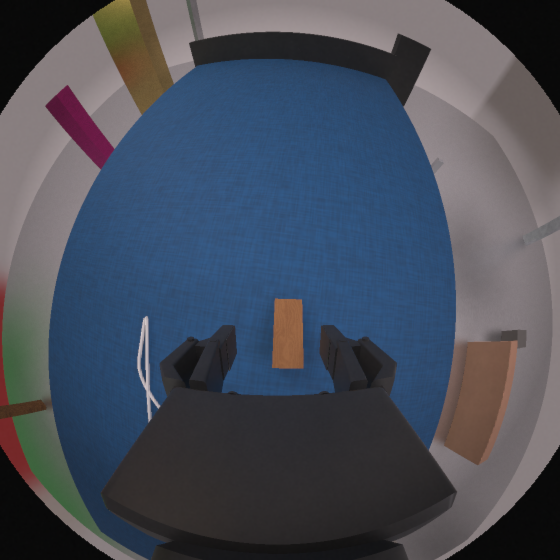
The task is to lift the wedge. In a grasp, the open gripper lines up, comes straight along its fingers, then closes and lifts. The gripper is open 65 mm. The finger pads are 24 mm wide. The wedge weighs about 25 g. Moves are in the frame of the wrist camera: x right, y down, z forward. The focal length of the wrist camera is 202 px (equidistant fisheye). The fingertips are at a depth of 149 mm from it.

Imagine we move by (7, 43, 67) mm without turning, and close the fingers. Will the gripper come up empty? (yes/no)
no

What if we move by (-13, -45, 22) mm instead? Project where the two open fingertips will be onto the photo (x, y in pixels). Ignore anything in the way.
(225, 281) and (300, 281)

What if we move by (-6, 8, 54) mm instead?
(242, 332) and (304, 332)

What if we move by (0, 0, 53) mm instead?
(246, 324) and (310, 324)

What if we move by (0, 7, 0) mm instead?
(236, 348) and (319, 348)

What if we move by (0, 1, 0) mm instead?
(236, 340) and (320, 340)

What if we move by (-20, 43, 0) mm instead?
(215, 385) and (293, 388)

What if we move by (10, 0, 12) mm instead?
(250, 335) and (328, 334)
